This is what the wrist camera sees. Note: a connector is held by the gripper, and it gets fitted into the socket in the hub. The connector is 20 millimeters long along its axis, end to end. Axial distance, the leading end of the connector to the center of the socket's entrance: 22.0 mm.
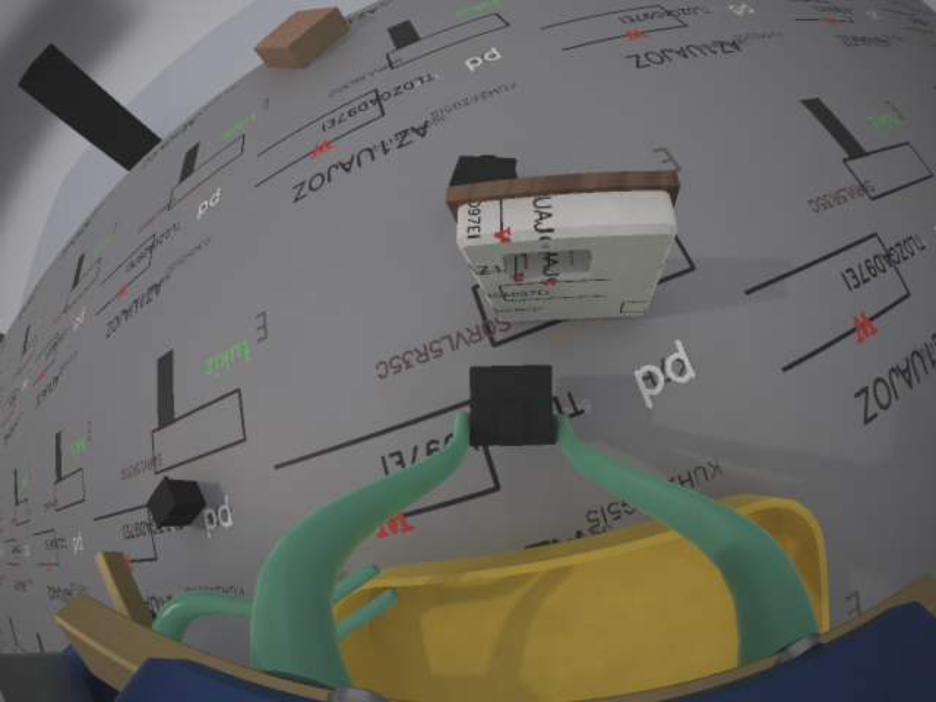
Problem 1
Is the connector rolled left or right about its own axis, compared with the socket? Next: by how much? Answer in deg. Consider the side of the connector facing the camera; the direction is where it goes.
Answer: right, 7°
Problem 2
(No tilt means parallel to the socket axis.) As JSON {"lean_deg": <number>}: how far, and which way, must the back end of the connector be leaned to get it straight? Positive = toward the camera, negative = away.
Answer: {"lean_deg": 10}
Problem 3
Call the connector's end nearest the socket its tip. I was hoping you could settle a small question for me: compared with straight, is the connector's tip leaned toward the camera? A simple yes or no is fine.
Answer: Yes
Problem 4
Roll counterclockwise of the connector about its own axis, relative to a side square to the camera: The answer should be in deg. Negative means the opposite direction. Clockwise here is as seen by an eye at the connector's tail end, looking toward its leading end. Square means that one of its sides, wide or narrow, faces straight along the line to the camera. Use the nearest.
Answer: 1
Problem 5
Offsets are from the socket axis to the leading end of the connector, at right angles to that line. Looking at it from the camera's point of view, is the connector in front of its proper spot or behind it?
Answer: behind
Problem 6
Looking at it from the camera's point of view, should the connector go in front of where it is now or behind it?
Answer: front
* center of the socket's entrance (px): x=548, y=266
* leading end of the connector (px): x=511, y=367
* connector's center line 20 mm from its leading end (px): x=512, y=441
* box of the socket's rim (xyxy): [500, 248, 592, 282]
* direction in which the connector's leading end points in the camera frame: [-0.01, -0.99, 0.11]
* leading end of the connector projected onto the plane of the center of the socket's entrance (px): x=511, y=292
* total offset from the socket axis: 18.2 mm
